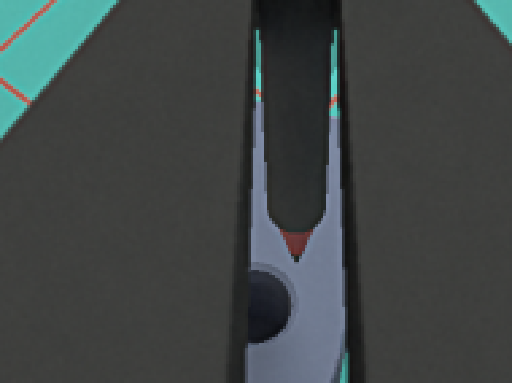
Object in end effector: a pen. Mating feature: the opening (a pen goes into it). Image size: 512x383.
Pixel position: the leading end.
(296, 259)

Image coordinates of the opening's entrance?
(253, 304)

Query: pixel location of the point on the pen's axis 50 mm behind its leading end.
(296, 84)

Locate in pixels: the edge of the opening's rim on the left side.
(216, 305)

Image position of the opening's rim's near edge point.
(254, 341)

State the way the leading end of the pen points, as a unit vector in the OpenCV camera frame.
[0.00, 0.56, 0.83]

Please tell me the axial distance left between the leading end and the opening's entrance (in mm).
12.2 mm

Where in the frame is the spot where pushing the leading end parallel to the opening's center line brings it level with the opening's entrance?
(296, 291)

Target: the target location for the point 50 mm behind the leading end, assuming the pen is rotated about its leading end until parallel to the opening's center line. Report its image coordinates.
(296, 85)

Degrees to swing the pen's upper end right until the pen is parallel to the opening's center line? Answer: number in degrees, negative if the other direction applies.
0

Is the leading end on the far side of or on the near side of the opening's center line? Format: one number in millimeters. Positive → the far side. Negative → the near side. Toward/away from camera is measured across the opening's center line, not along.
1.7

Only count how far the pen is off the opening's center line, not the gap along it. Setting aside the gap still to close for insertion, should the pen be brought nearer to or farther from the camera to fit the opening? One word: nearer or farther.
nearer

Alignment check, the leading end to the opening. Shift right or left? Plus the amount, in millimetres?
left, 6.4 mm
